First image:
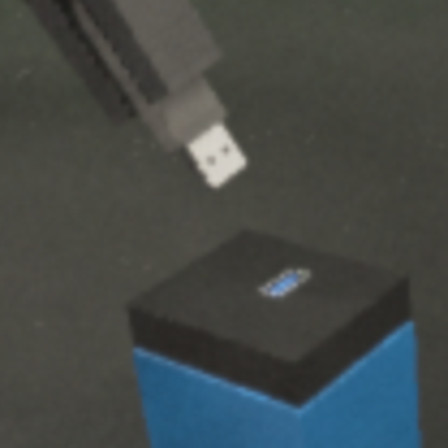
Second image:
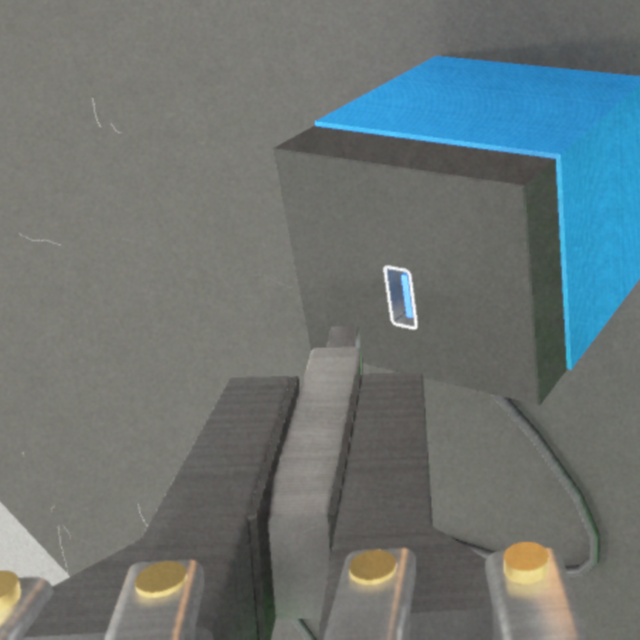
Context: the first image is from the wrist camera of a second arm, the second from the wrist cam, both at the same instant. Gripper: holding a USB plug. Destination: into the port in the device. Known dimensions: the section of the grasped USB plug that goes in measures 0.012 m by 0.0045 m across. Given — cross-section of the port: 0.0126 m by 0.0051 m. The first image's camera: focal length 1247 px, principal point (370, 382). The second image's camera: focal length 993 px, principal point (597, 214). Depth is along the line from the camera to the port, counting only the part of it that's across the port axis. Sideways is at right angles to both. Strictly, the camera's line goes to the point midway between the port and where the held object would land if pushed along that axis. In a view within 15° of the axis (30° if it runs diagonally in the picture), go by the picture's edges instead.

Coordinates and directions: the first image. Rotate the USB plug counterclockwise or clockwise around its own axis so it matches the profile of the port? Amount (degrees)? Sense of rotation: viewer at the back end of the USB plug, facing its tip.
3.2° counterclockwise
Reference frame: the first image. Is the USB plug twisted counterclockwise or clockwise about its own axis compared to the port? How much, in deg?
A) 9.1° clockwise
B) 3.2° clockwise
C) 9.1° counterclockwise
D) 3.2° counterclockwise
B
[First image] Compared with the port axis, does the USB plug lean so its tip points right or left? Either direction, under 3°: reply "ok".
Right
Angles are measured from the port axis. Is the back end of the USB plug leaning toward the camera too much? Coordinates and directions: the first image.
No
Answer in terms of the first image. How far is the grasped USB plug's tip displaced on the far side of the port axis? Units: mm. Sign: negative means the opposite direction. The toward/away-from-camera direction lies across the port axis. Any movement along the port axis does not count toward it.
1
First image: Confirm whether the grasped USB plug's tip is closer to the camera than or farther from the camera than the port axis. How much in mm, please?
1 mm farther
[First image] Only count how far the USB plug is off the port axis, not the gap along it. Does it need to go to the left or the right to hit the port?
right
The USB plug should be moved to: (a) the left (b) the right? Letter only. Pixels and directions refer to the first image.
b
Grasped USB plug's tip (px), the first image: (227, 178)
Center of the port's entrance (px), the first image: (285, 282)
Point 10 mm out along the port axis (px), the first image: (281, 247)
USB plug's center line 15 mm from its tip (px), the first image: (191, 125)
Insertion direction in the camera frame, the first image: [0.06, 0.83, 0.55]
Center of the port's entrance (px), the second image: (400, 297)
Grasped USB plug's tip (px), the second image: (346, 358)
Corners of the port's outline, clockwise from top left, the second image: (386, 267), (408, 272), (415, 327), (393, 322)
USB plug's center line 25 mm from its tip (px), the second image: (329, 438)
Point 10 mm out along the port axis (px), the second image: (371, 323)
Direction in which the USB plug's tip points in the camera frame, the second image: [-0.14, -0.32, 0.94]
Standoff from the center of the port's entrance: 29 mm
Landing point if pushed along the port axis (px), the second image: (438, 276)
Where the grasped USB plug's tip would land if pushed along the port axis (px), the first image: (241, 284)
